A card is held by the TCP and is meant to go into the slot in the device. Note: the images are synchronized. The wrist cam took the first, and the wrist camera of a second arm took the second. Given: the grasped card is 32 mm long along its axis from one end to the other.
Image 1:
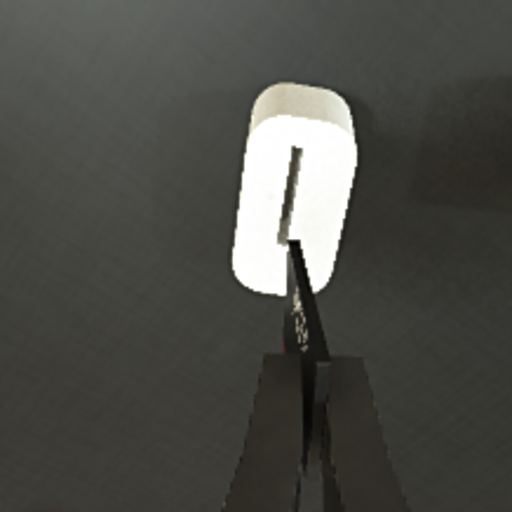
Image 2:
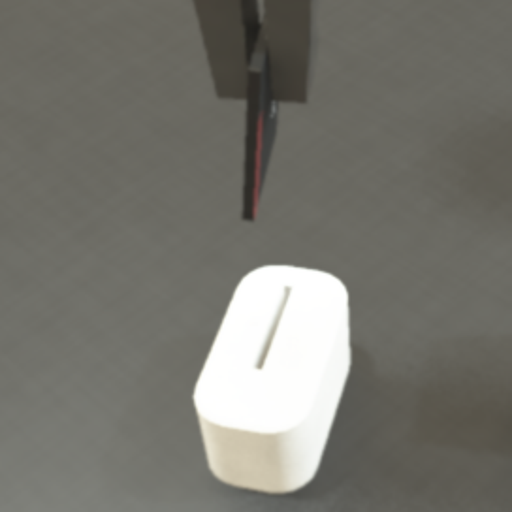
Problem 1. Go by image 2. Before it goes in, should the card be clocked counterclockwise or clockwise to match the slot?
clockwise
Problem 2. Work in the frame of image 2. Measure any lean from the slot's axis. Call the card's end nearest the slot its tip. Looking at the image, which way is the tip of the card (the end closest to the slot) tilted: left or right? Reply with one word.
left
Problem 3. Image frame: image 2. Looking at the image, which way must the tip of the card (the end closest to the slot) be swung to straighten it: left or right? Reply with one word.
right
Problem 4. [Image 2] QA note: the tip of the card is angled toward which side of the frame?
Left
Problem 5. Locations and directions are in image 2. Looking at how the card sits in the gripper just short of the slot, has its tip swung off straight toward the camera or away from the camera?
Its tip has swung 2.8° away from the camera.
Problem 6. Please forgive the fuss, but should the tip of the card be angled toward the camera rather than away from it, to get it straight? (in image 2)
Yes
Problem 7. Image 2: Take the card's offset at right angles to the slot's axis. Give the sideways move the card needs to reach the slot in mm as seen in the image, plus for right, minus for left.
-1.0 mm
